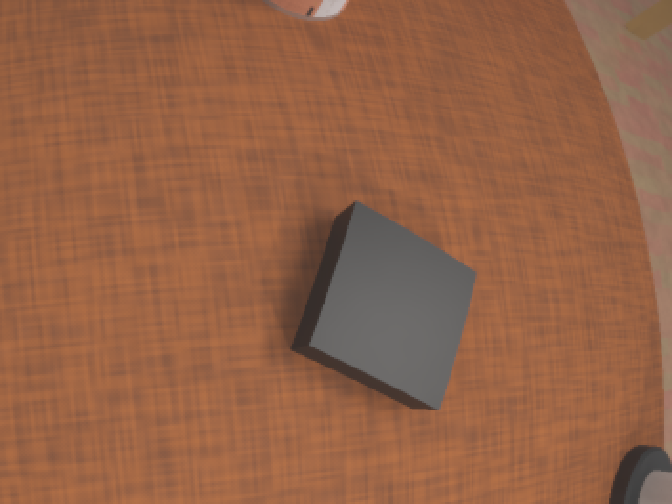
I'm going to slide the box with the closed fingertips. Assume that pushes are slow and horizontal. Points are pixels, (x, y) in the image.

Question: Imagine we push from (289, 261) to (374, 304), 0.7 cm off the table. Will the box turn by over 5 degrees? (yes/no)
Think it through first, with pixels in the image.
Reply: In the image, it goes mostly right.
The center of mass is at (389, 309). Projected to the push's height, it's at (382, 310).
The push's line passes through the center of mass.
Pushing right, through the center of mass, slides it with almost no turn.
Answer: no
